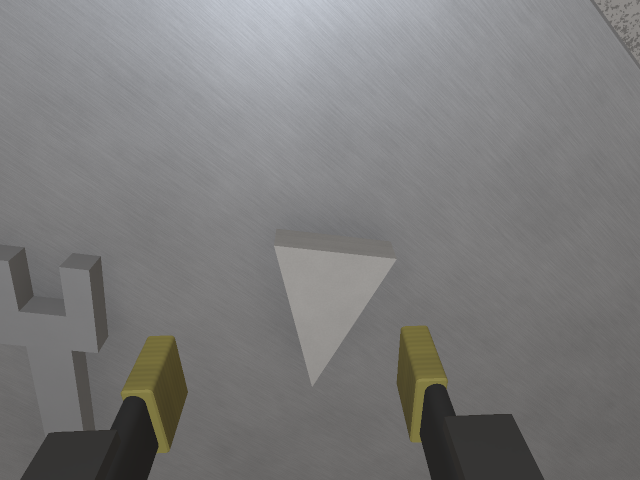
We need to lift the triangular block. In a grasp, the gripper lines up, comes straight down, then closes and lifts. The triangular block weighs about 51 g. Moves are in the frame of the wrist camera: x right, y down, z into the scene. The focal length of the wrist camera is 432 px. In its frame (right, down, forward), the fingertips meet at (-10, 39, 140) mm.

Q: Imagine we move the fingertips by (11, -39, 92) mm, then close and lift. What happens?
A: A finger hits the triangular block on the way in.

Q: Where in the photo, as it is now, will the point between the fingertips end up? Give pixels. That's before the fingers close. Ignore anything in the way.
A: (321, 239)

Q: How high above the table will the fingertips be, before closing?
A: 5 mm

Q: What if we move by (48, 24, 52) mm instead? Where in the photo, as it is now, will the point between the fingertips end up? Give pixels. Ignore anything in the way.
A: (406, 382)

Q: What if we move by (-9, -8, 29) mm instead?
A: (273, 318)
